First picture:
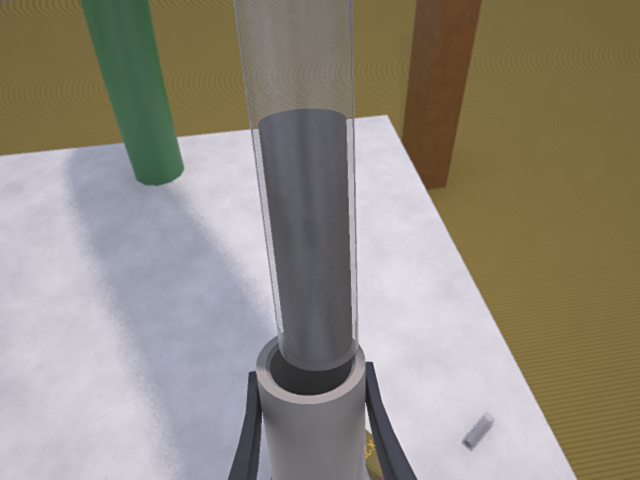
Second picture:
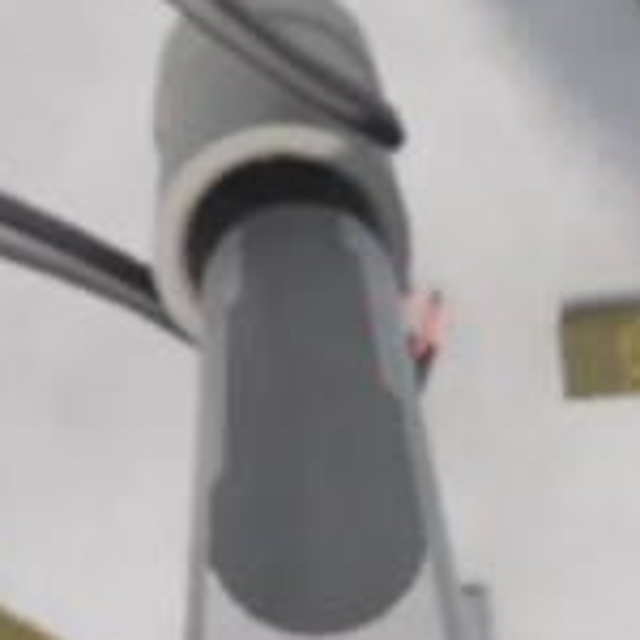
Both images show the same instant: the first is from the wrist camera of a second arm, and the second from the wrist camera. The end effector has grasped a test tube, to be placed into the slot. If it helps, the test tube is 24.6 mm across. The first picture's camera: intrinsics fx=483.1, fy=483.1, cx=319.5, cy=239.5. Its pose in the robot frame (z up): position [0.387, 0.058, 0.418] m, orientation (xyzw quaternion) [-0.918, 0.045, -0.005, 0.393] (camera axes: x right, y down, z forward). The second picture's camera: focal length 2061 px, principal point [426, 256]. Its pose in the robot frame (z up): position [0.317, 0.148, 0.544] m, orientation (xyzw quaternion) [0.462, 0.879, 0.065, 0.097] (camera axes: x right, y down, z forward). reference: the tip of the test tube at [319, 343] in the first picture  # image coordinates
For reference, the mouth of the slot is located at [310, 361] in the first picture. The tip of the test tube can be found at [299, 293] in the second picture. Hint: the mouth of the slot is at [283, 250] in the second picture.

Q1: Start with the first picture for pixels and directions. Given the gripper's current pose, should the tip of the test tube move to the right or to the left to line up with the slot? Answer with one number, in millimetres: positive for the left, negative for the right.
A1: 2.9
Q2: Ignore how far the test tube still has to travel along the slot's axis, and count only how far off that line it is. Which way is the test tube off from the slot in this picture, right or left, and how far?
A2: Right, 2.9 mm
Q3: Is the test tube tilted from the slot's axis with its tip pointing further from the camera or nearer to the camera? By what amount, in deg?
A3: 1 degree further
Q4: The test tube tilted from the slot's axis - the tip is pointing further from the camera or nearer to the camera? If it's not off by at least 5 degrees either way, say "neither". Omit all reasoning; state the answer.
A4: neither
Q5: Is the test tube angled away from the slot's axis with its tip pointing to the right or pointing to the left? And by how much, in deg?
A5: 1 degree right
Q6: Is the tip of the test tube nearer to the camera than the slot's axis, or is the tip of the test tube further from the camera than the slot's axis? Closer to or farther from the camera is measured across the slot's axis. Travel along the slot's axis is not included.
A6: Further
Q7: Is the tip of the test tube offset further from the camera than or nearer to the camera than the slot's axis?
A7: Further
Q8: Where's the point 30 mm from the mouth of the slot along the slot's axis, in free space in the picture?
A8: [304, 279]
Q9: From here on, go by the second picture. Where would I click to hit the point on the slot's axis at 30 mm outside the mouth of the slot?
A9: [291, 338]
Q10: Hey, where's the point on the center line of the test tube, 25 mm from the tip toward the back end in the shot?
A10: [304, 365]
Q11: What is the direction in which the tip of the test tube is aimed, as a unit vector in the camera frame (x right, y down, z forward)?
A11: [-0.09, -0.32, 0.94]
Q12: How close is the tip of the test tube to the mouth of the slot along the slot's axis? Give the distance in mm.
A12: 2.8 mm
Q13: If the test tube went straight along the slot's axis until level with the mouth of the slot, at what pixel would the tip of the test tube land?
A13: [298, 285]
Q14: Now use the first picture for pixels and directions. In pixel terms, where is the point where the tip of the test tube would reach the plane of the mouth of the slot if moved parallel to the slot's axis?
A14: [319, 350]
